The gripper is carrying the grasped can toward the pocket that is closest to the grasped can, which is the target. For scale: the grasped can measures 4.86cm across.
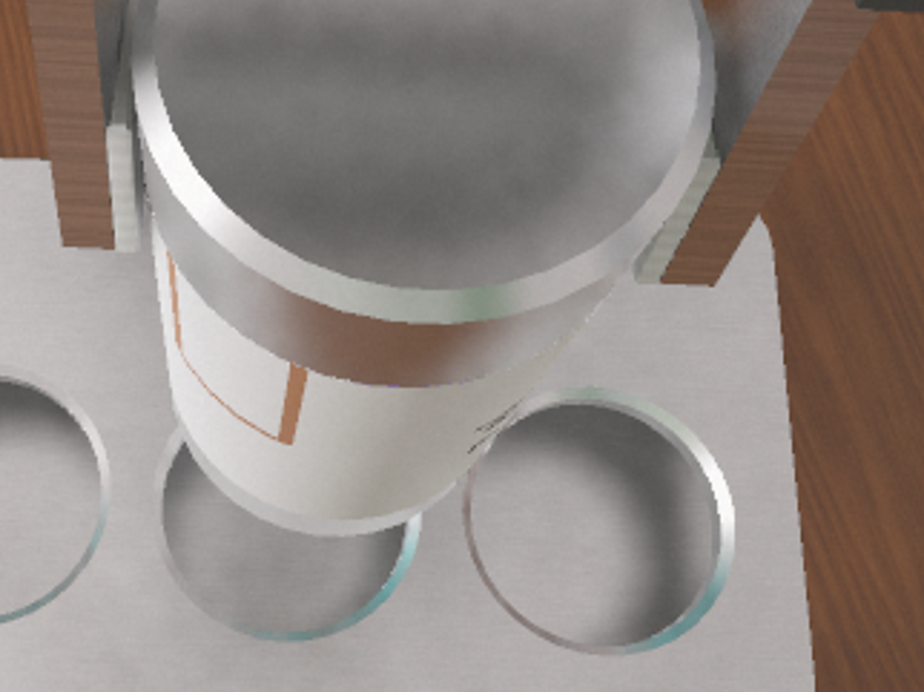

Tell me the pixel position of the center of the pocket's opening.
[286, 504]
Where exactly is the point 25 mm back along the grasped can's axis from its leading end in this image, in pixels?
[345, 324]
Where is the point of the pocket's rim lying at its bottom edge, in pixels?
[289, 631]
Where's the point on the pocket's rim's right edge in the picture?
[411, 503]
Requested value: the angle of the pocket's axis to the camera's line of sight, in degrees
11
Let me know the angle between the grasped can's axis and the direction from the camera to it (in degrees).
18
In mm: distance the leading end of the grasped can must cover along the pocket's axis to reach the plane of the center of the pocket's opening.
Can't tell exactly from nearly end-on: probably 65 to 92 mm. A look from the side would help.
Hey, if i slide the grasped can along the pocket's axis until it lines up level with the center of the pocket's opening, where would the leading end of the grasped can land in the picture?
[294, 476]
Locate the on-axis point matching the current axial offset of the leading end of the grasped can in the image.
[318, 417]
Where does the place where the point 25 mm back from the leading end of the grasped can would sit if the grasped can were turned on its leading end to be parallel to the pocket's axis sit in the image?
[349, 329]
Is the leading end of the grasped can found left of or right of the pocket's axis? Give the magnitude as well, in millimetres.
2 mm right
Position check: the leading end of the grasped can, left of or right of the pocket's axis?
Right
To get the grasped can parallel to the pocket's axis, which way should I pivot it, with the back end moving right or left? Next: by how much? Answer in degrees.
1° right
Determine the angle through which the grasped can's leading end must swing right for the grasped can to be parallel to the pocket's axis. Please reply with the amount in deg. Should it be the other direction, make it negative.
-1
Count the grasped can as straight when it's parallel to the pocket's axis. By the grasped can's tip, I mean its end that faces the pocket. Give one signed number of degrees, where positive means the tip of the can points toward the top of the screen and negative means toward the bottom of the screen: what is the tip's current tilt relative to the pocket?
-2
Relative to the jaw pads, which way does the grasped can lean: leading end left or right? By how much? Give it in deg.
0°
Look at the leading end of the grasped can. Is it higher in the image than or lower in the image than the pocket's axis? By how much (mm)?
6 mm higher
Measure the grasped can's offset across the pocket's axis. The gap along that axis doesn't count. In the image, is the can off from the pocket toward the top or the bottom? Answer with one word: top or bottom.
top
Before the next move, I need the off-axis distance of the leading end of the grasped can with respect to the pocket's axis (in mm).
6
